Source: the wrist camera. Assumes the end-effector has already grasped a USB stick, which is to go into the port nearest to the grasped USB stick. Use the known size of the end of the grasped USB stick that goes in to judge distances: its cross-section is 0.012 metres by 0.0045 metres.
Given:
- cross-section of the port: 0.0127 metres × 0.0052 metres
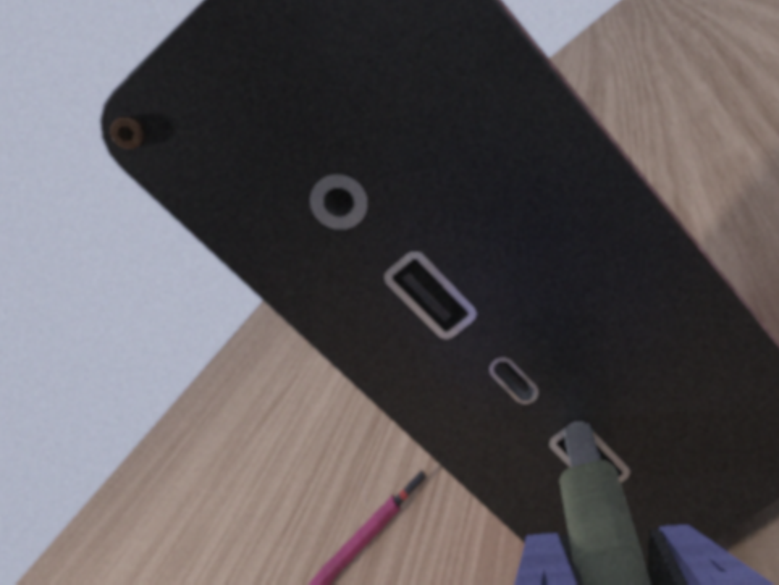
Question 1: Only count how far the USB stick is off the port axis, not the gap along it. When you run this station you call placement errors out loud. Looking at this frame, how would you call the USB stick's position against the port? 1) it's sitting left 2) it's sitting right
1

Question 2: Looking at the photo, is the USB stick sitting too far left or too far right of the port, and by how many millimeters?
Too far left, 0.6 mm

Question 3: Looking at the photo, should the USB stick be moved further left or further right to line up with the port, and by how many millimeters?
Further right, 0.6 mm

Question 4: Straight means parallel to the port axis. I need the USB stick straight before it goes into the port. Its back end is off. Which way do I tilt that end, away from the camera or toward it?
Away from the camera.

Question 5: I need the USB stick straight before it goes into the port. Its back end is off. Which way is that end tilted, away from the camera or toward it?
Toward the camera.

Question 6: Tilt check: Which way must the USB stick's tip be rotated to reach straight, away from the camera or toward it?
The tip must be rotated 2° toward the camera.

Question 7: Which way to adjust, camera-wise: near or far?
Far.

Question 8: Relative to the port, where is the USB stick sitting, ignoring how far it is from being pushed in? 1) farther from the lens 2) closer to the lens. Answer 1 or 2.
2

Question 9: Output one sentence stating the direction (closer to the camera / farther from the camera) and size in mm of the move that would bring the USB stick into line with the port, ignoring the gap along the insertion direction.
Move it 1.5 mm farther from the camera.

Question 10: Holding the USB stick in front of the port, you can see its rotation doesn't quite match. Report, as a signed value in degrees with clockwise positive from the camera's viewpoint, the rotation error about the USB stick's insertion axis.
+24 degrees

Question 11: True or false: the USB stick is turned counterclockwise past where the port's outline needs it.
False
